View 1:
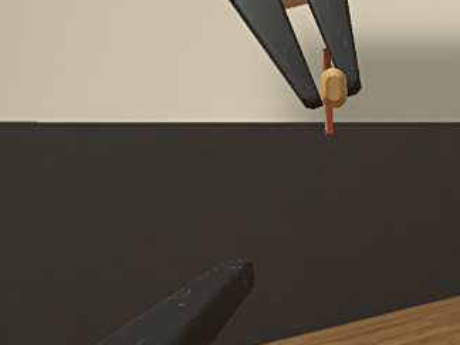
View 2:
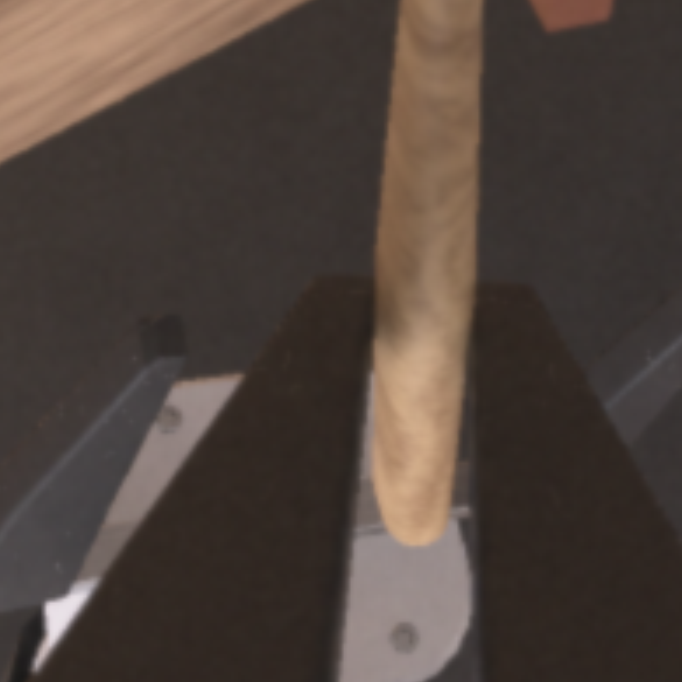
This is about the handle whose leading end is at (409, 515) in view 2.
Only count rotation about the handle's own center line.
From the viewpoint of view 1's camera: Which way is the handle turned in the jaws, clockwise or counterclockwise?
Clockwise
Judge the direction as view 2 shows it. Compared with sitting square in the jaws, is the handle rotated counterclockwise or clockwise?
Counterclockwise
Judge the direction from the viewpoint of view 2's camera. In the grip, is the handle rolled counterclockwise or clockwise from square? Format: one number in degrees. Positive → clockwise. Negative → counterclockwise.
-19.3
